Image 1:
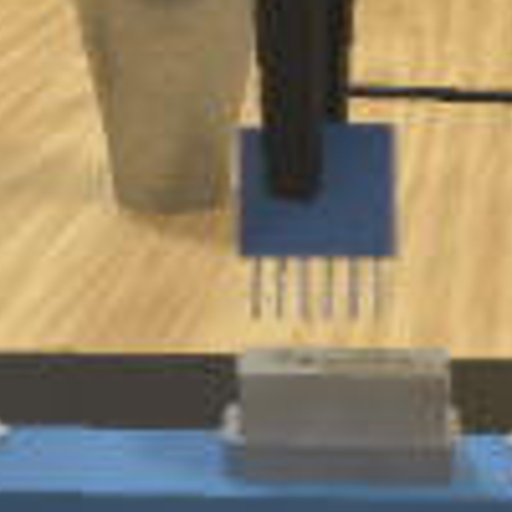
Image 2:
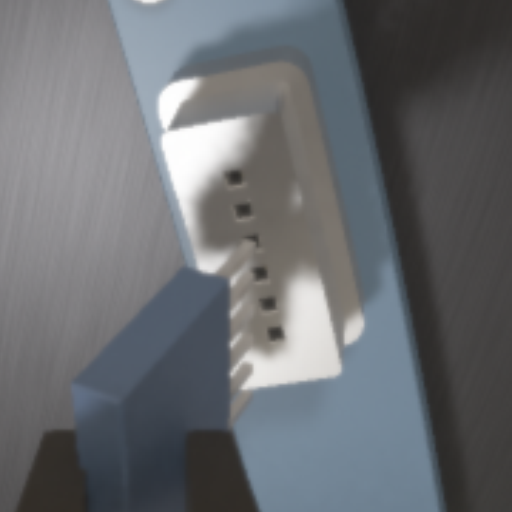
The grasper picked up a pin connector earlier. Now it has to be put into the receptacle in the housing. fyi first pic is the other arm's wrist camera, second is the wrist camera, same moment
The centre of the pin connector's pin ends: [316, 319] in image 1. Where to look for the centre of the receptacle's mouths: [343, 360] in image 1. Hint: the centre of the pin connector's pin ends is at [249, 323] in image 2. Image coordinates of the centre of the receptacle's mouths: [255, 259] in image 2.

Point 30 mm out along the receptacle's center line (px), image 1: [346, 151]
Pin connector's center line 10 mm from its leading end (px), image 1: [316, 247]
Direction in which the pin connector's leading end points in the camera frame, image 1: [-0.01, 1.00, 0.00]
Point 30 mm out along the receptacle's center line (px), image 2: [212, 436]
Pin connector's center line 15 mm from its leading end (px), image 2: [175, 414]
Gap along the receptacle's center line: 6 mm
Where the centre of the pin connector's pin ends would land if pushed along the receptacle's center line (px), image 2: [255, 294]
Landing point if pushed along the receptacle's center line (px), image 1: [315, 358]
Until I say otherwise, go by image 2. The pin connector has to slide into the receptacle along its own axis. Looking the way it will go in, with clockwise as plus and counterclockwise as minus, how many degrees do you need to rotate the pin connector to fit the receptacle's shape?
-16°
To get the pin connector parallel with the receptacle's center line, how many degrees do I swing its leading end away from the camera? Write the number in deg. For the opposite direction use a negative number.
9
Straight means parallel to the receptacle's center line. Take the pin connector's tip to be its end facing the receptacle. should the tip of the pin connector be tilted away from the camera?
yes
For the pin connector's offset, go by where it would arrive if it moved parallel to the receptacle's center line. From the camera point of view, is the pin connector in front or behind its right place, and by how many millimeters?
Behind, 4 mm
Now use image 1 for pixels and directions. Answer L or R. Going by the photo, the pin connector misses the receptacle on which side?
L
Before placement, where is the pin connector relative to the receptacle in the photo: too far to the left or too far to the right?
It's too far to the left.
